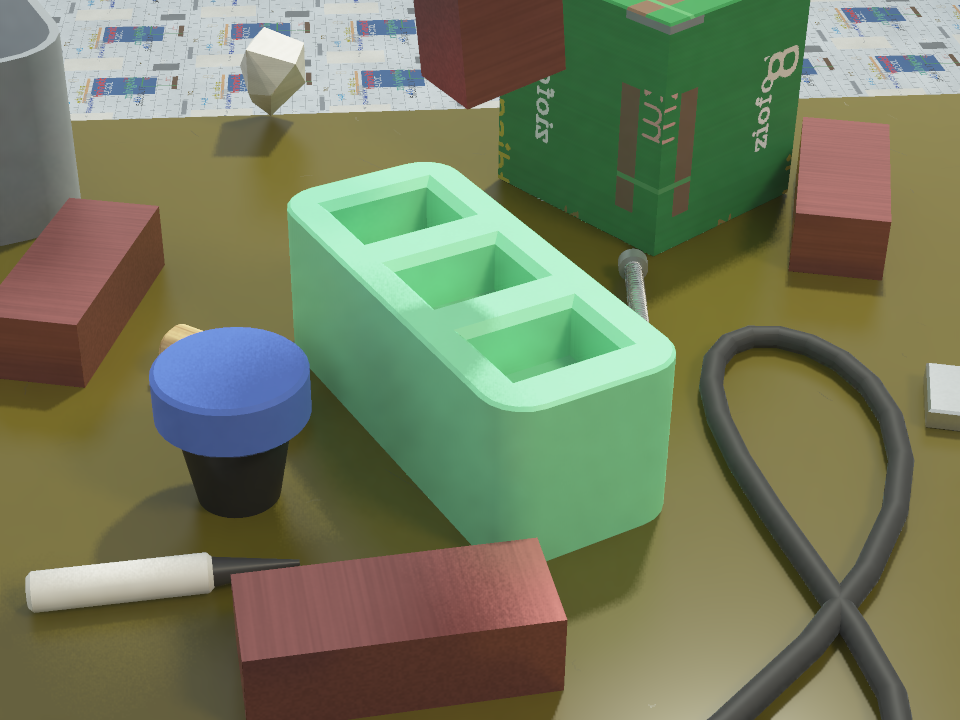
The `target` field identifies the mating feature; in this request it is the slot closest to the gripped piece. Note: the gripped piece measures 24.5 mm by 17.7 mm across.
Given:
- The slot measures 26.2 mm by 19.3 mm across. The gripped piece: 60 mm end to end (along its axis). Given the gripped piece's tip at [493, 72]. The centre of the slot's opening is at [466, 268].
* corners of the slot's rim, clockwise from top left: [393, 264], [495, 236], [540, 273], [436, 303]
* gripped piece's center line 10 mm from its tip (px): [490, 30]
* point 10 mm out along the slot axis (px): [466, 229]
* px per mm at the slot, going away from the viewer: 2.3
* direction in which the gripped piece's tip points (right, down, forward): [0.07, 0.77, 0.63]
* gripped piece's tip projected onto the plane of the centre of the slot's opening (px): [490, 259]

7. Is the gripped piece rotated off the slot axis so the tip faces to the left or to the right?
right

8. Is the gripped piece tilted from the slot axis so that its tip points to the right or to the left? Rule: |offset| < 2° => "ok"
right

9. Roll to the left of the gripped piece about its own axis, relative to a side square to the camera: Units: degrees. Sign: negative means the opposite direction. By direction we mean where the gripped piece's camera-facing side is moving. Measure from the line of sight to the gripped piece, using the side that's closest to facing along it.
-32

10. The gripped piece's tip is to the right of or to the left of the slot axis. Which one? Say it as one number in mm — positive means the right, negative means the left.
5.3

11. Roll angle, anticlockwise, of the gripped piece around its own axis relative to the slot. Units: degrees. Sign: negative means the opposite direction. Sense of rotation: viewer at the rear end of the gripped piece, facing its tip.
3

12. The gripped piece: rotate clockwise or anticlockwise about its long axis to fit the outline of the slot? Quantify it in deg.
clockwise, 3°

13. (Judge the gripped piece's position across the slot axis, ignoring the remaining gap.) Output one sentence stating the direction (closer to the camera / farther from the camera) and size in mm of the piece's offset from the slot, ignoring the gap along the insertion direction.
The piece is 4.3 mm farther from the camera.

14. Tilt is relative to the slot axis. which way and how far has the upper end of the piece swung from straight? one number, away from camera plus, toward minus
-6°
